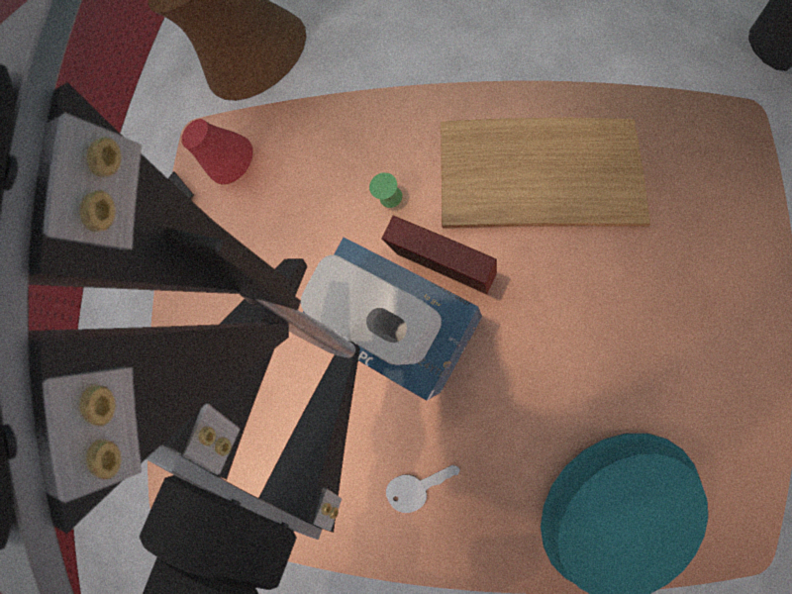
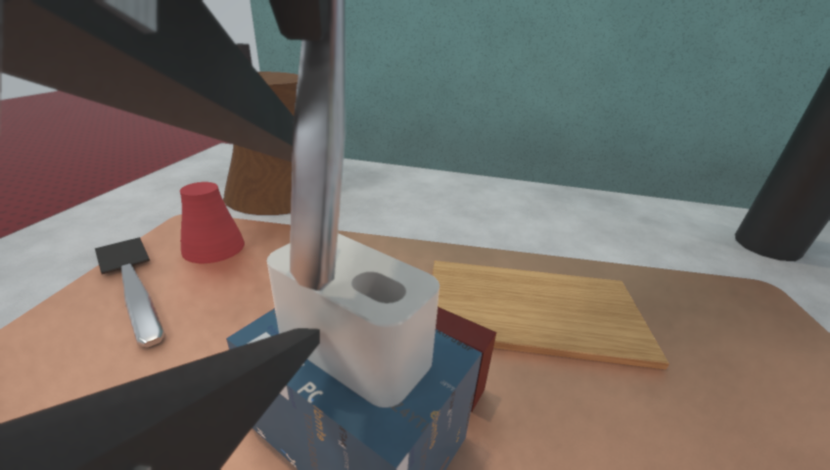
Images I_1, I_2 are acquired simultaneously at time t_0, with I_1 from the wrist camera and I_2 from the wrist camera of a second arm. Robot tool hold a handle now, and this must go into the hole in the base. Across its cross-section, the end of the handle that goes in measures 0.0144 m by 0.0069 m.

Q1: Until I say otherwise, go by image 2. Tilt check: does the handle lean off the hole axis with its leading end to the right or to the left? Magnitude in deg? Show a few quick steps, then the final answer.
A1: Leading end at [311, 285]
50 mm back along its center line: [320, 116]
If it were straight, that would be at [294, 119]
The difference has a component of 24.7 px to the right
At about 4.16 px/mm, that's 24.7 / 4.16 = 5.9 mm
Its tail end leans asin(5.9 / 50) = 7° that way, so its leading end points to the left
Final answer: 7 degrees left

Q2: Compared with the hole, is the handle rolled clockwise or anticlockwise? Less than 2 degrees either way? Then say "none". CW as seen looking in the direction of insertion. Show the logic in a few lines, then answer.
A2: Across its leading end, its midline runs from [299, 280] to [323, 289]
Matched to the hole, that would run from [301, 279] to [321, 290]
So it's rolled about 15° anticlockwise
Final answer: anticlockwise

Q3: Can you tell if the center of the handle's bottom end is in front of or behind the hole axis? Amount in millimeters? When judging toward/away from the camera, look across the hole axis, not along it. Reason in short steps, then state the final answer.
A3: Image 2: leading end at [311, 285], hole at [378, 286]
Image 1: leading end at [342, 349], hole at [386, 325]
Let g be the gap along the axis, d the offset away from image 2's camera, and s the offset to the right in image 2
s ≈ -21.1 mm
In image 2 it looks 0.7 mm out along the axis: 0.79 g + 0.61 d + 0.06 s = 0.7
In image 1 it looks 16.2 mm across the axis (down is positive): -0.84 d - 0.54 s = 16.2
Solving: g = 6.9 mm, d = -5.7 mm
Final answer: 5.7 mm in front

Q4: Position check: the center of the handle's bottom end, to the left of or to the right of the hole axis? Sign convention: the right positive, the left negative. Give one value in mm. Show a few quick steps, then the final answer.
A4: Leading end at [311, 285], hole at [378, 286]
Gap along the axis ≈ 6.9 mm
Pushed straight in, it lands at [313, 302]
Its miss has a component of 65.8 px to the left
Scale that way ≈ 3.12 px/mm
Offset = 65.8 / 3.12 = 21.1 mm
Final answer: -21.1

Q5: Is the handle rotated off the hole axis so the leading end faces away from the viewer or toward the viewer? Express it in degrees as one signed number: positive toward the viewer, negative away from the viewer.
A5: 6

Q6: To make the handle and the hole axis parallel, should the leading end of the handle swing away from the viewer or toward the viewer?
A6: away

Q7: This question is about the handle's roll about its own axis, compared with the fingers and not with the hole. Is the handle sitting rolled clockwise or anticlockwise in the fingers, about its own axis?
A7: clockwise
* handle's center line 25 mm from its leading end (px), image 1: [326, 339]
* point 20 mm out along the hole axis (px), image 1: [374, 321]
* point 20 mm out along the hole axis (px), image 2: [378, 235]
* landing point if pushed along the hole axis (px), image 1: [347, 349]

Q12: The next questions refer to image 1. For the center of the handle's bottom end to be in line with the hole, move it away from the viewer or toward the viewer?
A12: toward

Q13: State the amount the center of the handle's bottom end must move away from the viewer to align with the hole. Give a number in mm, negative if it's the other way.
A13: -16.6
